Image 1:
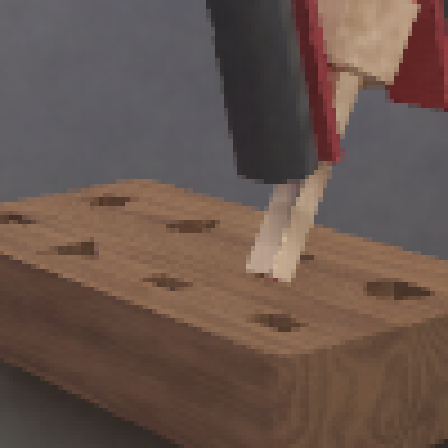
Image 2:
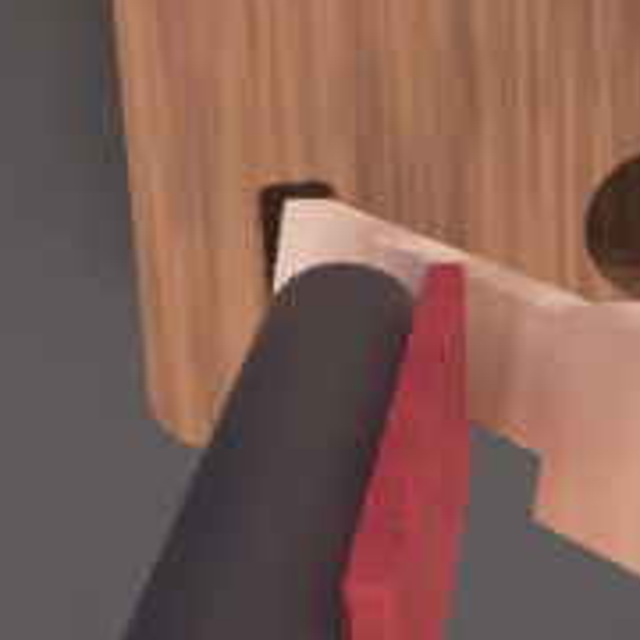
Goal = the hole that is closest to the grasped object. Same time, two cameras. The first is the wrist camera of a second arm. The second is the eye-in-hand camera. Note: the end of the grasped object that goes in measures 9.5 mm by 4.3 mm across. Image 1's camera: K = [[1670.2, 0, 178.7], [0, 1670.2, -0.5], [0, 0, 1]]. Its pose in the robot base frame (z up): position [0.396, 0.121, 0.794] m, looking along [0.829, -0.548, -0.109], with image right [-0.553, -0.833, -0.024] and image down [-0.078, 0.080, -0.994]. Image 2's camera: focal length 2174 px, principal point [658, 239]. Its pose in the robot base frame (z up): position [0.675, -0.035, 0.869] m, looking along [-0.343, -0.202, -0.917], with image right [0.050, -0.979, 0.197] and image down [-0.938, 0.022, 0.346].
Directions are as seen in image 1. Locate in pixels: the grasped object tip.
[267, 277]
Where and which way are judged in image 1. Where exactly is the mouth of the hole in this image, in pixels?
[275, 320]
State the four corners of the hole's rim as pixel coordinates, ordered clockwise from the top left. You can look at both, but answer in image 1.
[242, 316], [267, 310], [309, 324], [283, 331]
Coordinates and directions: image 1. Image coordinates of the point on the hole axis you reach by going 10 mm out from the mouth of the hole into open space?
[274, 262]
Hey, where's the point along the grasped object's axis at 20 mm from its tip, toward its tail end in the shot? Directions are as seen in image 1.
[306, 166]
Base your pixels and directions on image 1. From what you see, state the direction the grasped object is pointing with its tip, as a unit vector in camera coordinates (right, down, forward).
[-0.35, 0.91, -0.23]
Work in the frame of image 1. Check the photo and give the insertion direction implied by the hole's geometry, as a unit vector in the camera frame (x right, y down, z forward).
[0.02, 0.99, 0.11]
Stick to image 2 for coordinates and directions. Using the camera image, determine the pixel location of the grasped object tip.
[301, 262]
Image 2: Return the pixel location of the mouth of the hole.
[300, 250]
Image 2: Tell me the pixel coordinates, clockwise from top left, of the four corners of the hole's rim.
[259, 186], [333, 181], [341, 312], [268, 317]
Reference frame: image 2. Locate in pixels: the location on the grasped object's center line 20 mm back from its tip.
[461, 331]
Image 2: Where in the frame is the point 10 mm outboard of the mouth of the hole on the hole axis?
[307, 298]
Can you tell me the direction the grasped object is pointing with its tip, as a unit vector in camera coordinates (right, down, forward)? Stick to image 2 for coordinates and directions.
[-0.65, -0.23, 0.72]
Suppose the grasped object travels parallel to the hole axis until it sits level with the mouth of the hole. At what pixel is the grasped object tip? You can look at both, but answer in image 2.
[297, 229]
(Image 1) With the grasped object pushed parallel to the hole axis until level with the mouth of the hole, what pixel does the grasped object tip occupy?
[268, 318]
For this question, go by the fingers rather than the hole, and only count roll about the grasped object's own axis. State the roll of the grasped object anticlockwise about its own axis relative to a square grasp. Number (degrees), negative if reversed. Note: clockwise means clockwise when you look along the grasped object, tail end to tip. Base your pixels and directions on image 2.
-11.9
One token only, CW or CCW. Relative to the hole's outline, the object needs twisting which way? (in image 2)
CCW
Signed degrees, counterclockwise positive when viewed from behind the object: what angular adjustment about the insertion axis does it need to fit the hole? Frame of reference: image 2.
+13.4
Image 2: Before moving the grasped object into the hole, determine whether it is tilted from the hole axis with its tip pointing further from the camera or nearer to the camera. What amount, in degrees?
0.7° further
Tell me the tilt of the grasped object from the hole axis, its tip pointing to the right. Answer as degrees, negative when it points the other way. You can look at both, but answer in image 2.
-29.6
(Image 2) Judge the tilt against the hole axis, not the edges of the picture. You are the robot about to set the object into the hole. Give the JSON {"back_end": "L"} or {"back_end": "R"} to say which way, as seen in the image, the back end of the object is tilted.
{"back_end": "R"}
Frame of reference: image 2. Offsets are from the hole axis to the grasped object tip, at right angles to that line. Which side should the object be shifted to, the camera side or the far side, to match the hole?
The far side, 1.8 mm.
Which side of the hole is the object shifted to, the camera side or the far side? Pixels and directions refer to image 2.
The camera side, 1.8 mm.
